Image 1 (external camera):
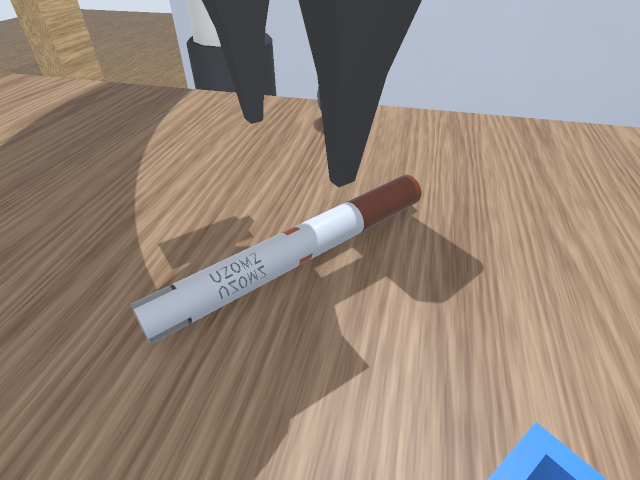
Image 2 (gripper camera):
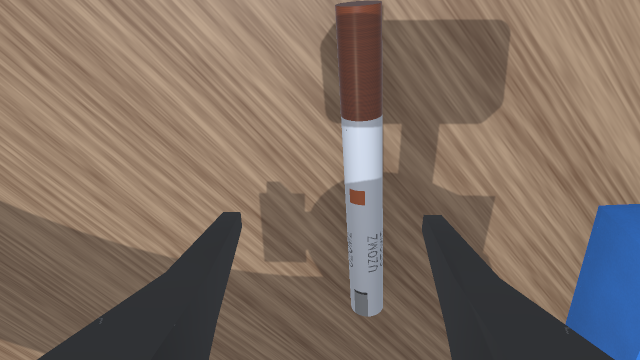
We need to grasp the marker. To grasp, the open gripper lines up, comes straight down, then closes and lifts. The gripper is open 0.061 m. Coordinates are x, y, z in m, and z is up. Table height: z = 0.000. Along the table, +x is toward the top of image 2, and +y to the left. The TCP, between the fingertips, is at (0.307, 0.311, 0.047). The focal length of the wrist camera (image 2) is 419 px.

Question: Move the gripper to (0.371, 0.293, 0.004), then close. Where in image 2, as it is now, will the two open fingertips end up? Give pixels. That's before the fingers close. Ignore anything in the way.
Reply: (299, 2) and (472, 2)

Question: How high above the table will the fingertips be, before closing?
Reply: 0.004 m

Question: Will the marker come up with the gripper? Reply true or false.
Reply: true

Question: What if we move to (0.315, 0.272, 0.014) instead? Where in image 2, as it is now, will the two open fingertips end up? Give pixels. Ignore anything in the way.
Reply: (353, 157) and (510, 159)
